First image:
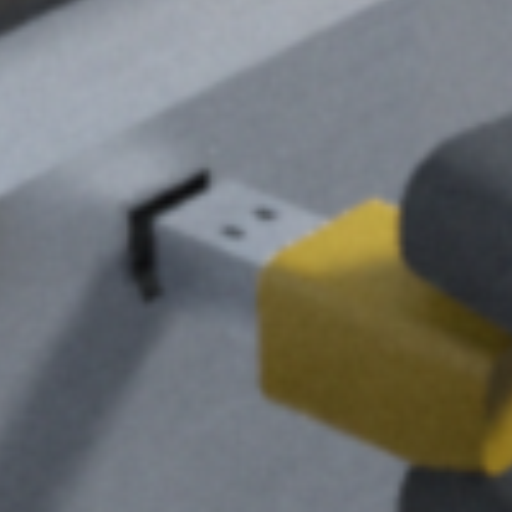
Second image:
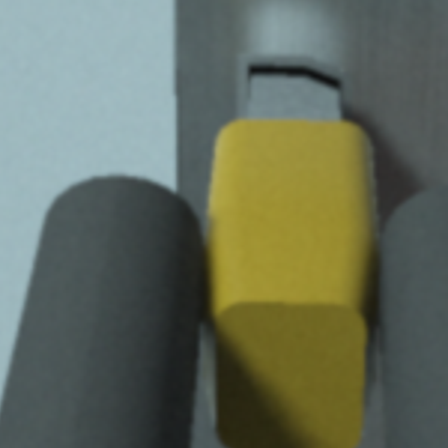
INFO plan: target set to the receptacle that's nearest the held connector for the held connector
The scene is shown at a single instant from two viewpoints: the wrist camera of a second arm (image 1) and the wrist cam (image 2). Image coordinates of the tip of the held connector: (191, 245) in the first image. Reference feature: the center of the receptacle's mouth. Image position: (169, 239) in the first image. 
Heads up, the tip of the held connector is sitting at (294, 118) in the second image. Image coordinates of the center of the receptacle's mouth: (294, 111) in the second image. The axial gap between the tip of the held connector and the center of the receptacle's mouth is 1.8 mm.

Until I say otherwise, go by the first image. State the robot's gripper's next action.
It's lined up and straight, so guide it straight in.
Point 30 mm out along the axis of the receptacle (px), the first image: (492, 377)
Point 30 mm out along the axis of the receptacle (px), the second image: (291, 347)
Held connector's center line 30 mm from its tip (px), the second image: (289, 362)
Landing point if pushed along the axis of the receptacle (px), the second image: (294, 108)
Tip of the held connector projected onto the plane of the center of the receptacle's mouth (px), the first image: (172, 237)
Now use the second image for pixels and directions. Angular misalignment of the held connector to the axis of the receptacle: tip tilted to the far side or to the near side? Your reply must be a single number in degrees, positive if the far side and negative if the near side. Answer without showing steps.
0
